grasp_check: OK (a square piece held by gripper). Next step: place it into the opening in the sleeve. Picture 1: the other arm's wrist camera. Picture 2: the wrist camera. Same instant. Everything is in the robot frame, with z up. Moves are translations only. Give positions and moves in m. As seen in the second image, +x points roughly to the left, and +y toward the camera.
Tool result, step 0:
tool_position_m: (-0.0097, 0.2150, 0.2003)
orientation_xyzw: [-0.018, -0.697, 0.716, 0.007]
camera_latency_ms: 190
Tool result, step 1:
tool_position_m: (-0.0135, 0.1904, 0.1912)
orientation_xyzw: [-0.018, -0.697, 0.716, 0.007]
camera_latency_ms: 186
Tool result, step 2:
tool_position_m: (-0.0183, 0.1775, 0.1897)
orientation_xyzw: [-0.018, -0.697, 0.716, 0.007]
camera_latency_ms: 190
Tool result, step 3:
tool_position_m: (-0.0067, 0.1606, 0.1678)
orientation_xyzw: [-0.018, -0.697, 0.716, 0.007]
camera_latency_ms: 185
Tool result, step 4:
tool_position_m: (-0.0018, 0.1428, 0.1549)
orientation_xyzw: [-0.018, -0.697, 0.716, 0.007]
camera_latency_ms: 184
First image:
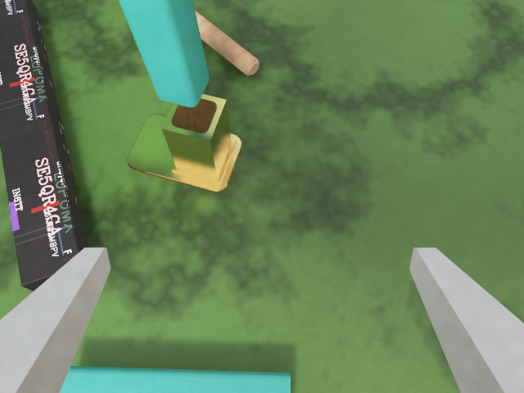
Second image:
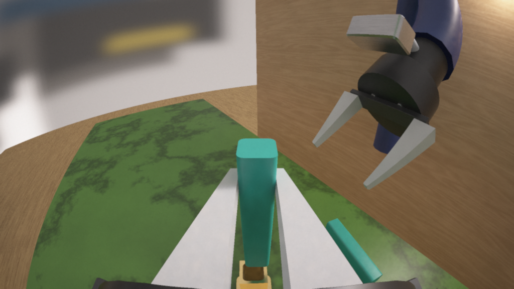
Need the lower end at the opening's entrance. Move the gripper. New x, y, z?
(0.0019, 0.1431, 0.1285)
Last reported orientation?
[-0.018, -0.697, 0.716, 0.007]
